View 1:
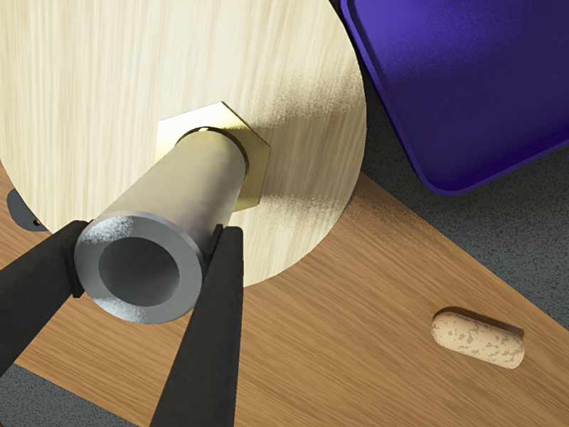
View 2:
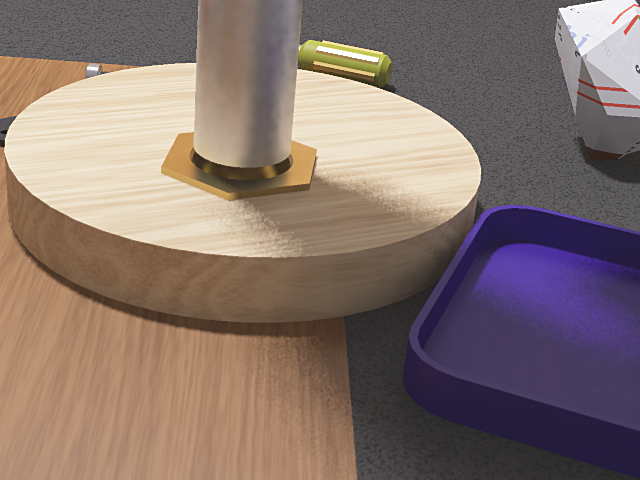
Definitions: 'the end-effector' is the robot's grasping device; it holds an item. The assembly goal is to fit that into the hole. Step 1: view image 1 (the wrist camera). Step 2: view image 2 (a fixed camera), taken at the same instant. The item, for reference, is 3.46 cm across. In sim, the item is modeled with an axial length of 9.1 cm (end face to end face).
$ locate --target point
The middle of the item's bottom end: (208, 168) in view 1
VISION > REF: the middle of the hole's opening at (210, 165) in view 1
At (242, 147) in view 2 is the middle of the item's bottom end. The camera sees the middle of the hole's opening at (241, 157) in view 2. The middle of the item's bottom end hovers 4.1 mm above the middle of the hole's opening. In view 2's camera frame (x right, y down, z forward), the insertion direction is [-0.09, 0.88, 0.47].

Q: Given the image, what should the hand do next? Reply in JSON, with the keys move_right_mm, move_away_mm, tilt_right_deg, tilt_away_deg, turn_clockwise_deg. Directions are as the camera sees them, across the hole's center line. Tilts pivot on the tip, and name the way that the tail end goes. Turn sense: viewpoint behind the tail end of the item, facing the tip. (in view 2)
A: {"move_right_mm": 0.0, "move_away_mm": 0.0, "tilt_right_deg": 0, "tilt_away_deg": 0, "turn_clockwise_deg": 0}
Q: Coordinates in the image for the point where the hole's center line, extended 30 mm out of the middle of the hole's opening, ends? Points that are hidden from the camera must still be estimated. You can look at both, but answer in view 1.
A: (195, 187)
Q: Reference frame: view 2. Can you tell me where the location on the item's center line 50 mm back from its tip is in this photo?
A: (250, 9)
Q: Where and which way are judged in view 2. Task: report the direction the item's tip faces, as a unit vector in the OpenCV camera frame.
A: [-0.09, 0.88, 0.47]
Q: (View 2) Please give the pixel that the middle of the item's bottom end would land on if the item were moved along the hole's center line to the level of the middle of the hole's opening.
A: (241, 157)
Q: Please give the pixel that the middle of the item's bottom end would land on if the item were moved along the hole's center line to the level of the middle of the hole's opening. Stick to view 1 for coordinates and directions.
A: (210, 165)
